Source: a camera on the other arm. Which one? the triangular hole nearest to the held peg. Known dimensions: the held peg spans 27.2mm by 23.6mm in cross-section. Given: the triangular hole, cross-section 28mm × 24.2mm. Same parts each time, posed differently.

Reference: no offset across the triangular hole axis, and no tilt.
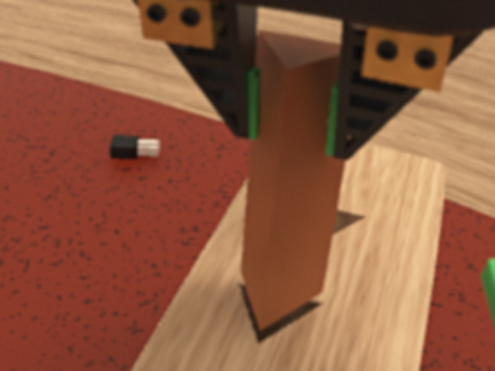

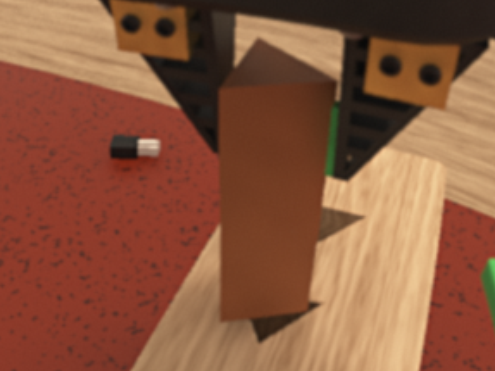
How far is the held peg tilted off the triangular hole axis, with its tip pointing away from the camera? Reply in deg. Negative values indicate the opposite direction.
7
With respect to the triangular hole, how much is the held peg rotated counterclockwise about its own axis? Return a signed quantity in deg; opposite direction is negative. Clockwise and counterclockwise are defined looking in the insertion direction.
-31
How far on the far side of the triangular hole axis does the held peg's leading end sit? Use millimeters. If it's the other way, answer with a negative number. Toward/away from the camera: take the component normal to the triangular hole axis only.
0.5
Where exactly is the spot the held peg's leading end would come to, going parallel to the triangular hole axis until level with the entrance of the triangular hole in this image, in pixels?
(257, 305)

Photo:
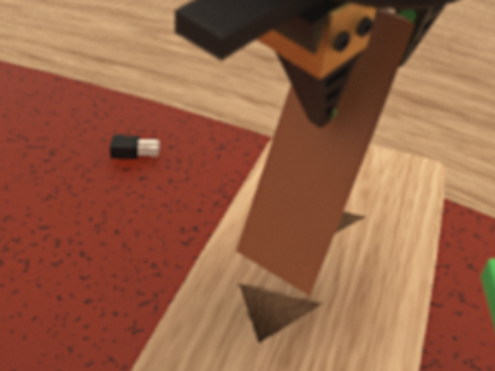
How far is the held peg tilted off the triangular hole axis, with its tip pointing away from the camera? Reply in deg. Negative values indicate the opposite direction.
-12
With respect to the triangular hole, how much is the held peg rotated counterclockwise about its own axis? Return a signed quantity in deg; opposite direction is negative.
40
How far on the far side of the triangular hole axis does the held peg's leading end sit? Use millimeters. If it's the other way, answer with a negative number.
2.5
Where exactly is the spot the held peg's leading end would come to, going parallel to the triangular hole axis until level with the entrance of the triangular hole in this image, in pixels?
(280, 303)

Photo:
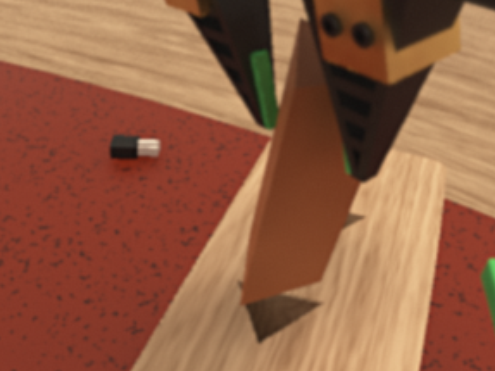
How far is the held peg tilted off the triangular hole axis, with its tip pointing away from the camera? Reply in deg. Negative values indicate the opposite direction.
14
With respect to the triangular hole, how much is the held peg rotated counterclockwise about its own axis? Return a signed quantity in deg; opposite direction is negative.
-17
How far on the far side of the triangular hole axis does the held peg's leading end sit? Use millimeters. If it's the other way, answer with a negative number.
1.4
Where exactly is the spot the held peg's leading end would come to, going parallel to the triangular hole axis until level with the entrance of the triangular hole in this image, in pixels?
(266, 304)

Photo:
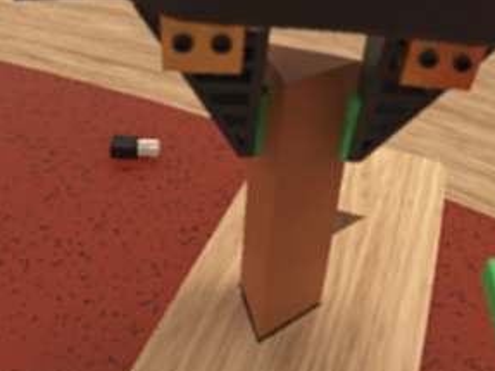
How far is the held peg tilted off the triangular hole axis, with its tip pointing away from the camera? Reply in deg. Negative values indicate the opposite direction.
0
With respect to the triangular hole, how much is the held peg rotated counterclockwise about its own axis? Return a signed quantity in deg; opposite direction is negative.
0
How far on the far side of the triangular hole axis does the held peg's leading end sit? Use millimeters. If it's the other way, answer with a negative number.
-0.1
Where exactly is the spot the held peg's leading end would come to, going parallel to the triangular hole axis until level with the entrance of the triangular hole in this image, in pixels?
(273, 308)

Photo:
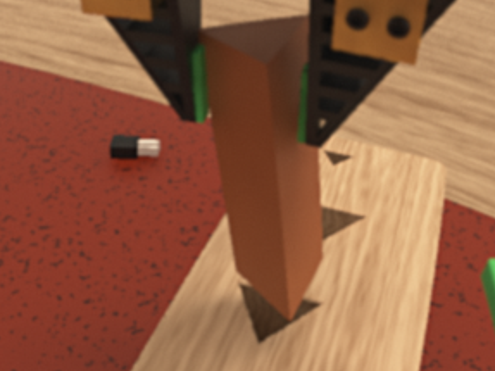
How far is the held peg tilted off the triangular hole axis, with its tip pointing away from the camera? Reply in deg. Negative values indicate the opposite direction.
7
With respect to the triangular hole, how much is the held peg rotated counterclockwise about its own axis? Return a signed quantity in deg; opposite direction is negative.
23
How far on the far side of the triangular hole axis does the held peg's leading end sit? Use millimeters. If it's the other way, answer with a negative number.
-1.6
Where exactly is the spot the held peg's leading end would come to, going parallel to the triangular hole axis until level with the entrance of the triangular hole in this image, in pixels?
(279, 312)

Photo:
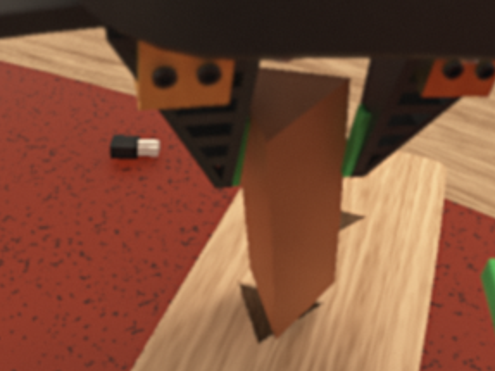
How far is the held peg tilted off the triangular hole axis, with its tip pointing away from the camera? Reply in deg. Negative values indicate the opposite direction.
17
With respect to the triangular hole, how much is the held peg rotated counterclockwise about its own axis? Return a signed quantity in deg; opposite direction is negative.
4
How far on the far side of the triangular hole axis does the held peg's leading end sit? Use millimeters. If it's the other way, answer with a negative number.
-0.6
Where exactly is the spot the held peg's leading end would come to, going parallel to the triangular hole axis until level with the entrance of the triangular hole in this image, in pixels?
(284, 311)

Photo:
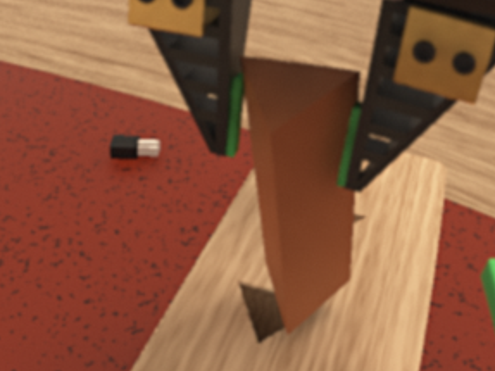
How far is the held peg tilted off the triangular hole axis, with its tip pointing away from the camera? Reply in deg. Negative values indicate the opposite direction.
17
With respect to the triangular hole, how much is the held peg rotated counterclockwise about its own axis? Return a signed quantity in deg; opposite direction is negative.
0
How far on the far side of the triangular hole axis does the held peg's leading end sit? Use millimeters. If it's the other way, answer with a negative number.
-0.4
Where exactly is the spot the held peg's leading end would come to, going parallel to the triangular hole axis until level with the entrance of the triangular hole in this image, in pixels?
(297, 312)
